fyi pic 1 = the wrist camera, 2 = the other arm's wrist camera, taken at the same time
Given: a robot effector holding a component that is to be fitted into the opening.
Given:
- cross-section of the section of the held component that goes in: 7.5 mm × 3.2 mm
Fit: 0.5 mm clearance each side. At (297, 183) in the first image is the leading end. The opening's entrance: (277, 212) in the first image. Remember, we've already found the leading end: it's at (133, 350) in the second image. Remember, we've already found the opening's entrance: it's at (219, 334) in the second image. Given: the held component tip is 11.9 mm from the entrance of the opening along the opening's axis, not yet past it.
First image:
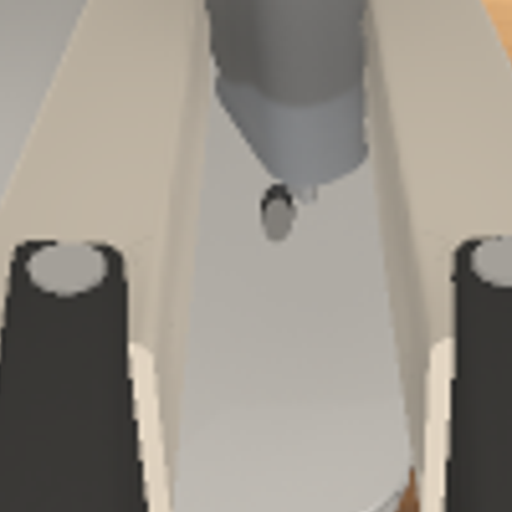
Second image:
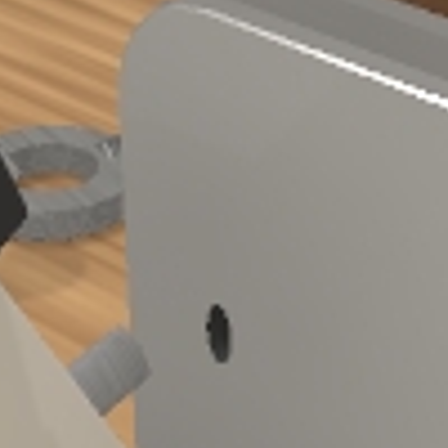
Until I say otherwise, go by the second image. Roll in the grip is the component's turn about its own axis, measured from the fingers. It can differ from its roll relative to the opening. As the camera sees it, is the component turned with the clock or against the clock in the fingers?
against

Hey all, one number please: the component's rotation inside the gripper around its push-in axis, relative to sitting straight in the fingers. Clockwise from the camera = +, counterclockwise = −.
-27°

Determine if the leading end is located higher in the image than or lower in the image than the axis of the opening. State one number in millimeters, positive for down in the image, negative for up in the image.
-3.4

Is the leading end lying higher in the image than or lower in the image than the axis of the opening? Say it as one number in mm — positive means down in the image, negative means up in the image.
-3.4

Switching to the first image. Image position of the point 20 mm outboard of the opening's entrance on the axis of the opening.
(274, 131)

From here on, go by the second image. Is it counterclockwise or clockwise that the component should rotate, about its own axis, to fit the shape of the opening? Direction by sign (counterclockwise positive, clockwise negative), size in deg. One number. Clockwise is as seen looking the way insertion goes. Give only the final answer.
-28

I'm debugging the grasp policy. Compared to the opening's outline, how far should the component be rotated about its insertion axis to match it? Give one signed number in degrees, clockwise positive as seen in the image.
28°

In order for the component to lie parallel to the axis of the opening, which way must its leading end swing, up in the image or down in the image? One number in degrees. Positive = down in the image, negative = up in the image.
9

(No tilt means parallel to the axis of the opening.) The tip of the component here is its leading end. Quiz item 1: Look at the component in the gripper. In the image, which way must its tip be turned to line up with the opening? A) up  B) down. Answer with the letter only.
B

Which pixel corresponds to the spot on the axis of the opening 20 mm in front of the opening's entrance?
(98, 404)

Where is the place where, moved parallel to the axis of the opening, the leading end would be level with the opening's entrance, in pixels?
(203, 311)

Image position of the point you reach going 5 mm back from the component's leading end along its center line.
(105, 374)

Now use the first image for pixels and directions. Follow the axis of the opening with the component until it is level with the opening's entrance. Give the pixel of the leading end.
(297, 228)

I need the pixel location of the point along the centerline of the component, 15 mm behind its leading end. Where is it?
(289, 99)

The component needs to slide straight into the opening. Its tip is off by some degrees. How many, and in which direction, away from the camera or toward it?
9 degrees, toward the camera.
